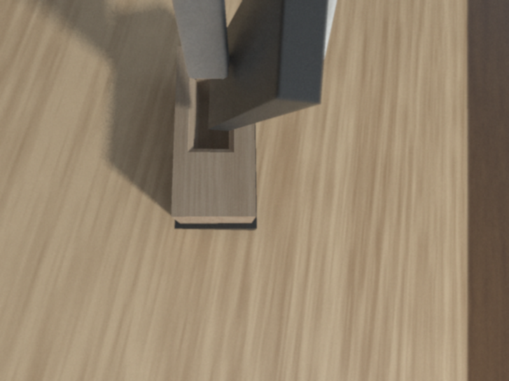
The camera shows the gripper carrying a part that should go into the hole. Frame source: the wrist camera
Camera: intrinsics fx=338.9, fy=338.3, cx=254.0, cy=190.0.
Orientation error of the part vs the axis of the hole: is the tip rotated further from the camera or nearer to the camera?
further
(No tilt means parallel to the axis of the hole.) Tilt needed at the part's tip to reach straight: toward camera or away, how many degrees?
Toward, 18°
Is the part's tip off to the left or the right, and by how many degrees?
The left, 10°
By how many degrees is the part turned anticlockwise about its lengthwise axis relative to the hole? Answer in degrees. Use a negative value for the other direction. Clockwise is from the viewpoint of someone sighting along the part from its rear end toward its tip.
-1
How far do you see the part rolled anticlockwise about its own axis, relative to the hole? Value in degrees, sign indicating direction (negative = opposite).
-1
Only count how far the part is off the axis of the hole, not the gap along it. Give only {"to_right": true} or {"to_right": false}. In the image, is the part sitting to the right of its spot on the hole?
{"to_right": true}
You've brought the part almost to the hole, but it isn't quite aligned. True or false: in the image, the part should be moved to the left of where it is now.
True
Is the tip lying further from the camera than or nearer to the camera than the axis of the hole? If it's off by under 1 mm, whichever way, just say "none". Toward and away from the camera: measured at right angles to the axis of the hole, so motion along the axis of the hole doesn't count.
none
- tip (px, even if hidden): (220, 94)
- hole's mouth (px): (211, 108)
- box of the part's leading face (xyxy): [209, 57, 231, 129]
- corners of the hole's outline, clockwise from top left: (194, 71), (229, 72), (229, 147), (192, 147)
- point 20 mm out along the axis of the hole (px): (208, 84)
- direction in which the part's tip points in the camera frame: [-0.27, -0.11, 0.96]
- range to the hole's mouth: 14.5 cm
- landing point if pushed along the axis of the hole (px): (220, 106)
